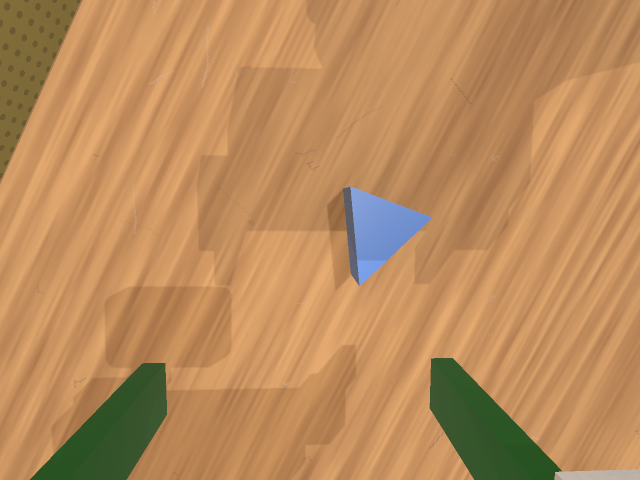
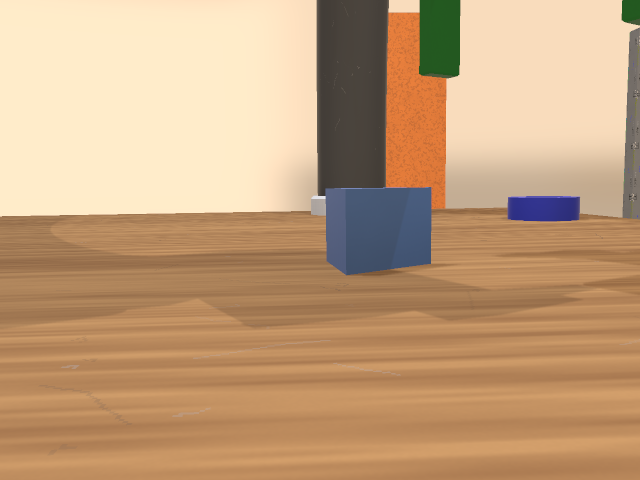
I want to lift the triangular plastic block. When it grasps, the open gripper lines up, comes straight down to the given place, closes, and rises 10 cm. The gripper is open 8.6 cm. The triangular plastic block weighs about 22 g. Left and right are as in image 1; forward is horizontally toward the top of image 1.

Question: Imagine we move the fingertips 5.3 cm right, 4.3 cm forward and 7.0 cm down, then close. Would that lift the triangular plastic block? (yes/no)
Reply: yes

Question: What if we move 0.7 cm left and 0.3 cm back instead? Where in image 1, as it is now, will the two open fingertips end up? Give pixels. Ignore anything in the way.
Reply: (145, 398) and (408, 392)

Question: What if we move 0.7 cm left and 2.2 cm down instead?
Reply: (166, 361) and (393, 357)
